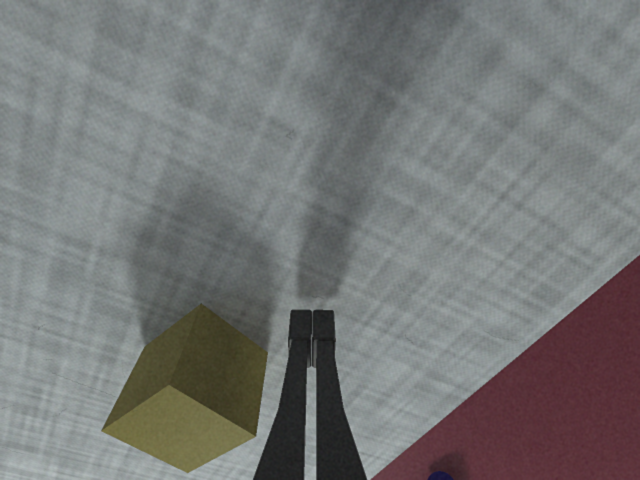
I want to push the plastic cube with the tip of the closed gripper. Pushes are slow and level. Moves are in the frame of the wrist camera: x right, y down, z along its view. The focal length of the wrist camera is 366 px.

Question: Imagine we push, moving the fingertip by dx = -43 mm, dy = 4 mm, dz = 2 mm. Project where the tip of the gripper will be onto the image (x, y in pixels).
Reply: (196, 334)

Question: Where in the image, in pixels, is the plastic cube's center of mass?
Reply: (194, 387)

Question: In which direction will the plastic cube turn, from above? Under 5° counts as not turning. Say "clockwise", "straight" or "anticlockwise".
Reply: anticlockwise
